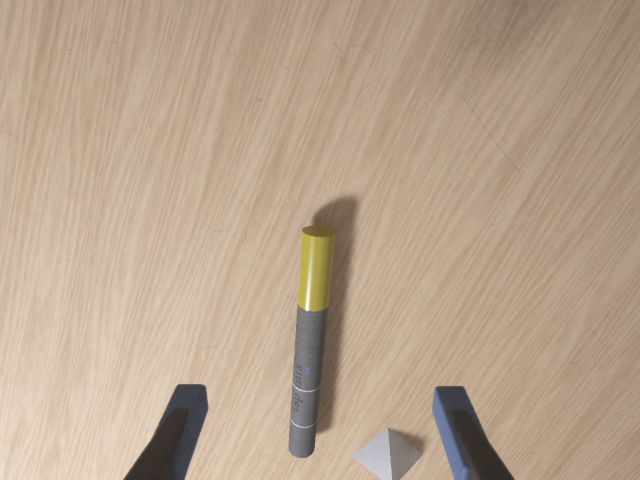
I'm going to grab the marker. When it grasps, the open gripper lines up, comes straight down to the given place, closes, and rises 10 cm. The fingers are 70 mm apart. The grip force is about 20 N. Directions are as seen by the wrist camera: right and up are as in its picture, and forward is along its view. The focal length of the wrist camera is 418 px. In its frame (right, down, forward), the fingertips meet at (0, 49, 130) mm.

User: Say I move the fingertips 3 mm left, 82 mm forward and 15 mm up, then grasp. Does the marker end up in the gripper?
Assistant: No
